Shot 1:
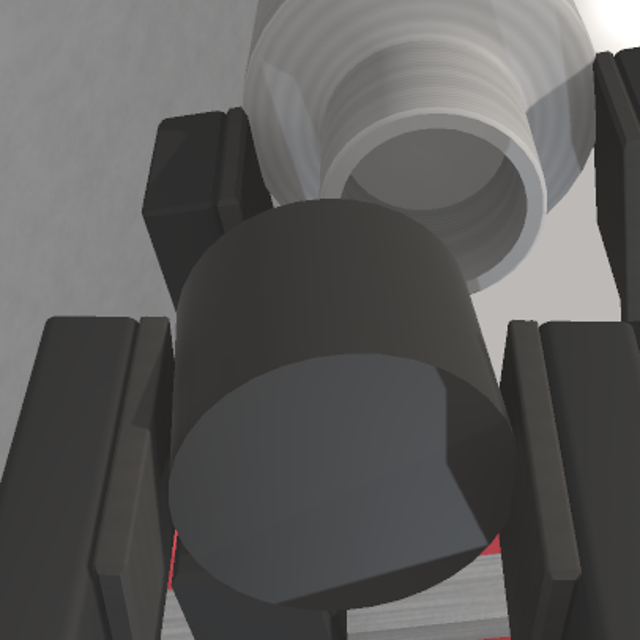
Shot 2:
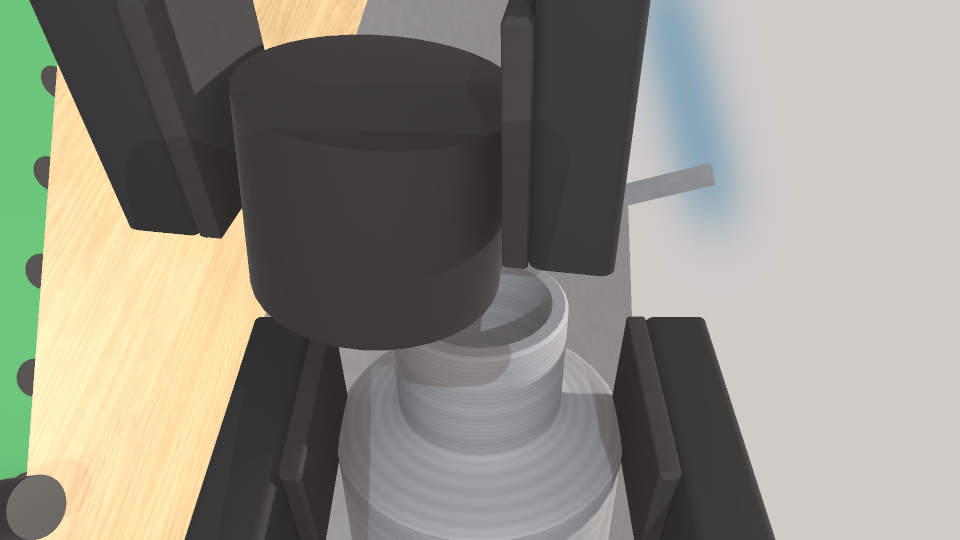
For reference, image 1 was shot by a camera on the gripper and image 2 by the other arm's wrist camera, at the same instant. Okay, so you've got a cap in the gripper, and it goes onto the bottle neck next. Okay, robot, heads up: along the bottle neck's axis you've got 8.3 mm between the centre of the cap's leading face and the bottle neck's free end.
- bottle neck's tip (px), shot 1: (433, 211)
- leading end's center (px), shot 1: (324, 322)
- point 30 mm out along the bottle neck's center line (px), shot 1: (458, 424)
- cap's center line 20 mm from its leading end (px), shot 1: (344, 477)
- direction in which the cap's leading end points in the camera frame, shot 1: [-0.08, -0.53, 0.84]
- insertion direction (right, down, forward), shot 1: [0.01, -0.53, 0.85]
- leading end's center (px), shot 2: (377, 269)
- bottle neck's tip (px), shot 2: (479, 300)
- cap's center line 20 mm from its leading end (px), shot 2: (380, 100)
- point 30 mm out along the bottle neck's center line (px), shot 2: (479, 61)
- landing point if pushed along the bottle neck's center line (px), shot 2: (383, 327)
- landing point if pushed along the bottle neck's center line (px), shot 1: (325, 271)
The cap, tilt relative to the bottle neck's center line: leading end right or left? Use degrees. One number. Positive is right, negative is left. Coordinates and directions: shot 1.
-5
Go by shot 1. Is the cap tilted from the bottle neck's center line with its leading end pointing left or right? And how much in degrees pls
left, 5 degrees
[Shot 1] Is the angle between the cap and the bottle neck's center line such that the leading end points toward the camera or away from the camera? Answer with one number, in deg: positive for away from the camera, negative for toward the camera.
-1
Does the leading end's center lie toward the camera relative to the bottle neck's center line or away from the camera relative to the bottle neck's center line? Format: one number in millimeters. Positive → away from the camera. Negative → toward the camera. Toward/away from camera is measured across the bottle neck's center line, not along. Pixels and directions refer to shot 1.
6
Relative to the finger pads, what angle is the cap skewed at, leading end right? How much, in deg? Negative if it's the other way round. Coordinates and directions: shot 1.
-6
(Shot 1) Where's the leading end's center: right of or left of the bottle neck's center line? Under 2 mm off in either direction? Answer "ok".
left
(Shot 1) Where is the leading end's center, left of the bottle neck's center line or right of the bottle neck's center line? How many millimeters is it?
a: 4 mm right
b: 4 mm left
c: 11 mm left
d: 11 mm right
c
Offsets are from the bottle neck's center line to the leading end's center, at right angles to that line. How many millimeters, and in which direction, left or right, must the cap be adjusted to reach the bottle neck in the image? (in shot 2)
12 mm, right
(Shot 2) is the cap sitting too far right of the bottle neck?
no
